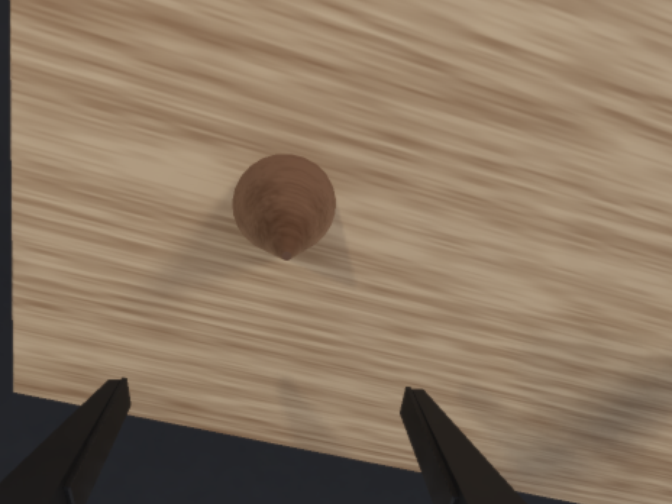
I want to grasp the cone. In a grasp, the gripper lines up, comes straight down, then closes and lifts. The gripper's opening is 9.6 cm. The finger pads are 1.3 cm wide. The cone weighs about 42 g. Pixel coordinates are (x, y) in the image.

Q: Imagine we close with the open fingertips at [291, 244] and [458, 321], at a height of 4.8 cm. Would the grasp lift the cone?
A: No
